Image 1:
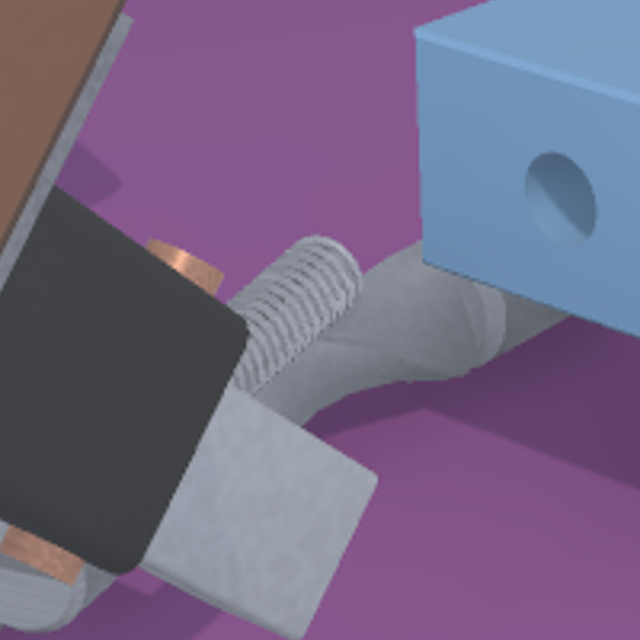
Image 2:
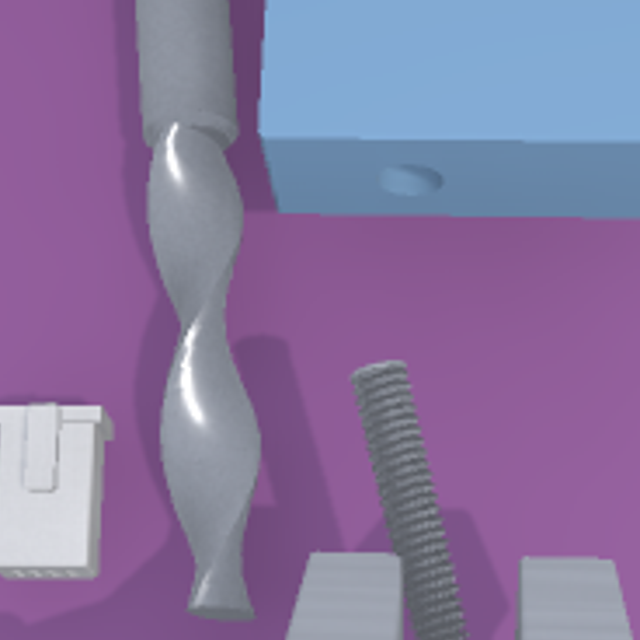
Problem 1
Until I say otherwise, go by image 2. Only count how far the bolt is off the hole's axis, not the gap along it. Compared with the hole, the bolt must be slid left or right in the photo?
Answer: Right

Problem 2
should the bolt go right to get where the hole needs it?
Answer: yes

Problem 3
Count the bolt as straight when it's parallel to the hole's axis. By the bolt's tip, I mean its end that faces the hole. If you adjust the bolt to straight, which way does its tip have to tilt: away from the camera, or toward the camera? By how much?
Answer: Away from the camera, 5.7 degrees

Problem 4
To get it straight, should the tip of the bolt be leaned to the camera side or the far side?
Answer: Lean it 5.7° to the far side.

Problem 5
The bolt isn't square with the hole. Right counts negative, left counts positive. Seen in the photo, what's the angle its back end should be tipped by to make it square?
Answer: 15.1°

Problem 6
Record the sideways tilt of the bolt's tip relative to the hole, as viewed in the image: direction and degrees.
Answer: Left, 15.1°

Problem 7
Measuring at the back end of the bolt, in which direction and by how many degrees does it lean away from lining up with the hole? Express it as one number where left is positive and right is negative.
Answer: -15.1°
